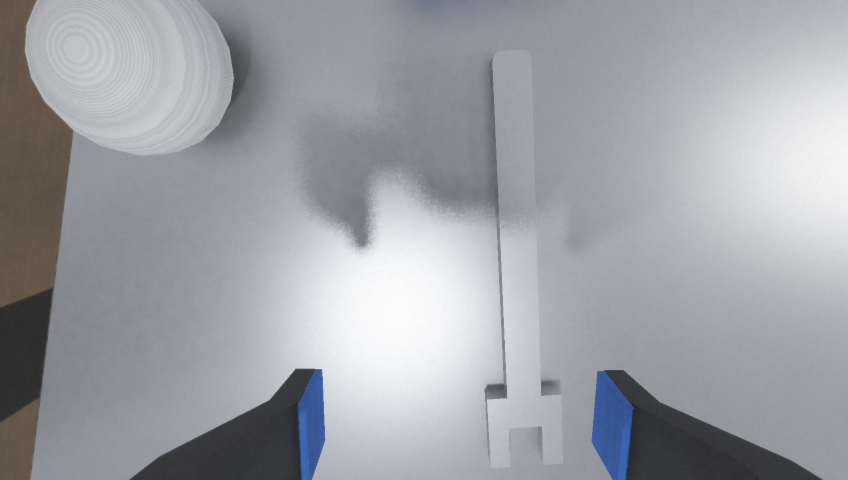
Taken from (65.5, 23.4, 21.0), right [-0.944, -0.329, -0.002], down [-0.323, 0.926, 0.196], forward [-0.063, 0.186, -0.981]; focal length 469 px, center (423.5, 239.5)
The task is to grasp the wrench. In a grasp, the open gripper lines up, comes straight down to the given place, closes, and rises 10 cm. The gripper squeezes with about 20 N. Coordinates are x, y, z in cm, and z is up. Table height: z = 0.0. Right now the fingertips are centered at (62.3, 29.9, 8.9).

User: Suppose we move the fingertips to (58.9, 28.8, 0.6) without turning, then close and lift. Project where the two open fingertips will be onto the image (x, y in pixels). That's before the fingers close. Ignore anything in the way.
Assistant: (439, 308) and (605, 309)

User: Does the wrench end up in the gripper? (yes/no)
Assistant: yes

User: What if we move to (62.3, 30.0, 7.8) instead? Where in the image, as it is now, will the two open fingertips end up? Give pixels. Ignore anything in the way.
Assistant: (330, 389) and (579, 390)

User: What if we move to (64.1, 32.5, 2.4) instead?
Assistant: (297, 362) and (475, 363)

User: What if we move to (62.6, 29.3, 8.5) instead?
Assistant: (320, 374) and (583, 376)

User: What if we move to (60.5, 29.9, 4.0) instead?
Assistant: (395, 349) and (591, 351)

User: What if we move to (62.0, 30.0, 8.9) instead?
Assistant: (332, 412) and (601, 413)
